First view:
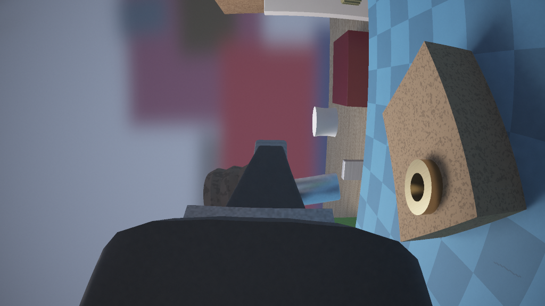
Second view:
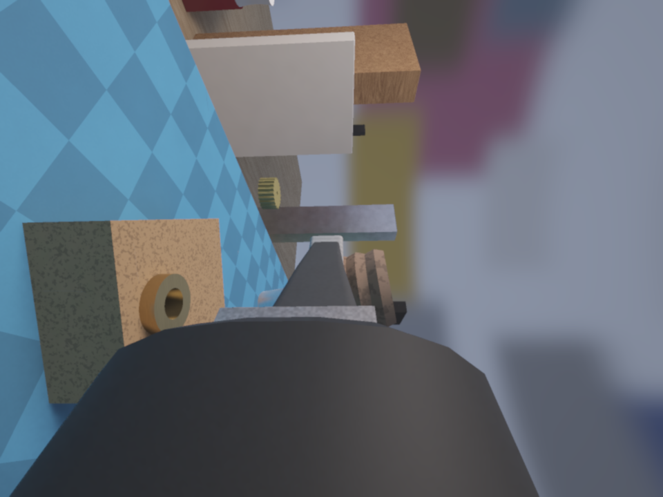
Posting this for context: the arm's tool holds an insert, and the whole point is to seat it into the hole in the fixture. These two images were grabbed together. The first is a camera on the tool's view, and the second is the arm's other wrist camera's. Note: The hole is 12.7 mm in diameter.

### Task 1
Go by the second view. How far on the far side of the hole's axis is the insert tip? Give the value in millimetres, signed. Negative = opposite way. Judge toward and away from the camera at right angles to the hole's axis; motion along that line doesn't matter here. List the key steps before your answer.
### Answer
The second view: tip at (263, 305), hole at (174, 303)
The first view: tip at (337, 186), hole at (416, 187)
Let g be the gap along the axis, d the offset away from the second view's camera, and s the offset downward in the second view
s ≈ 1.0 mm
In the second view it looks 32.1 mm out along the axis: 0.85 g + 0.52 d = 32.1
In the first view it looks -1.1 mm across the axis (down is positive): -1.0 d + 0.01 s = -1.1
Solving: g = 37.1 mm, d = 1.1 mm
Final answer: 1.1
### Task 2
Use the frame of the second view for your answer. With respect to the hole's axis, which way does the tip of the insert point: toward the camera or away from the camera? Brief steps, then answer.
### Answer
If it were straight, the insert would be seen about 74° from end-on
It's seen about 65° from end-on
Its tail end leans 74 - 65 = 9° toward the camera, so its tip points away from the camera
Final answer: Away
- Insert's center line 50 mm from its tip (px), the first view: (219, 203)
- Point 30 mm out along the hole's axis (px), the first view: (353, 188)
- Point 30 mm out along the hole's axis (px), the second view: (246, 302)
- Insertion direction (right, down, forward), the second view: [-1.00, 0.02, 0.04]
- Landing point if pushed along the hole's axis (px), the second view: (175, 306)
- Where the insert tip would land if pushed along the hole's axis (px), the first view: (418, 184)
